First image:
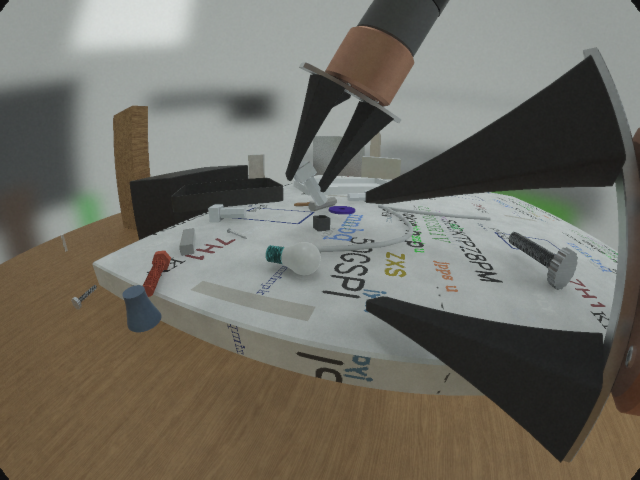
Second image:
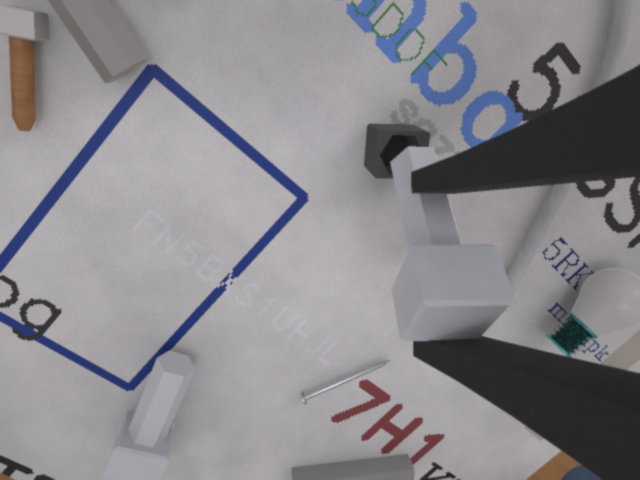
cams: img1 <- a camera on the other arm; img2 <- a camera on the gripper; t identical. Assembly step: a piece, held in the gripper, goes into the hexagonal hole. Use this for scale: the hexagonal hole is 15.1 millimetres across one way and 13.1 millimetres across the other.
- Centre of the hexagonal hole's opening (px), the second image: (401, 155)
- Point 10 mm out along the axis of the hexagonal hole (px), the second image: (411, 162)
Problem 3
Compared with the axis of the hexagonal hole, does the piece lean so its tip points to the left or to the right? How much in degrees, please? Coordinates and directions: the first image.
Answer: 30.4 degrees right
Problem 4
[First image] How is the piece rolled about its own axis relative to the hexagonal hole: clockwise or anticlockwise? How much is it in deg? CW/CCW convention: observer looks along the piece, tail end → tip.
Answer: 0.0 degrees
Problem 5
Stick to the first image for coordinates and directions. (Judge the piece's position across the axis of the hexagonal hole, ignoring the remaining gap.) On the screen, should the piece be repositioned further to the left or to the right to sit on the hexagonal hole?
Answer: It should be repositioned further to the left.
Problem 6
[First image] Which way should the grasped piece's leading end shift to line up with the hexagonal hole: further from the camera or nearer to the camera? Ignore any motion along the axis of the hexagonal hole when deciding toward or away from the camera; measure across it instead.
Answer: Nearer
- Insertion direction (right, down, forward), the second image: [-0.14, -0.38, 0.91]
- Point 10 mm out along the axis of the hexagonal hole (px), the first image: (321, 208)
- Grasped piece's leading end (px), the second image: (414, 162)
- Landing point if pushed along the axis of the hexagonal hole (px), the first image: (322, 216)
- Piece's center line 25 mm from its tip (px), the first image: (311, 185)
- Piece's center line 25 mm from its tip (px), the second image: (431, 231)
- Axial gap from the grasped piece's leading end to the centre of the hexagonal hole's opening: 17 mm
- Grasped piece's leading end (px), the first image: (322, 202)
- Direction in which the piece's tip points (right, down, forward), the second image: [-0.07, -0.82, 0.57]
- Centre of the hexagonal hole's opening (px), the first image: (321, 217)
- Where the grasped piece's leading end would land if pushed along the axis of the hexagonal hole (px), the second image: (397, 150)
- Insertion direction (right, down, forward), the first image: [-0.01, 0.94, 0.35]
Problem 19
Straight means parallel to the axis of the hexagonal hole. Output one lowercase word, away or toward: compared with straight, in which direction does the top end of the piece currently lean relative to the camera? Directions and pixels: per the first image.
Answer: toward
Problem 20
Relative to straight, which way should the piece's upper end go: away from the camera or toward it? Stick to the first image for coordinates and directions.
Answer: Its upper end should go away from the camera.
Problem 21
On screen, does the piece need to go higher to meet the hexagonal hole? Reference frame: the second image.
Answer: No
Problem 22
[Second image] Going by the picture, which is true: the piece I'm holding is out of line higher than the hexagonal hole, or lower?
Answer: higher
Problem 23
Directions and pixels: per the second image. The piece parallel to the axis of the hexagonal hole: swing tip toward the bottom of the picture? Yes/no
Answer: Yes
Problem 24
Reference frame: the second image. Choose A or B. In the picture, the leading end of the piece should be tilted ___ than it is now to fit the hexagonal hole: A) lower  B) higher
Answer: A
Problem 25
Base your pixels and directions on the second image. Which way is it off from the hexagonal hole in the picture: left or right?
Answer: Left
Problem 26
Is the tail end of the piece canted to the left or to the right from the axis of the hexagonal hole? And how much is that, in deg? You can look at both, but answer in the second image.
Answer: 3.2 degrees left
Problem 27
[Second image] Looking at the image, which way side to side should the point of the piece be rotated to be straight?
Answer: Left
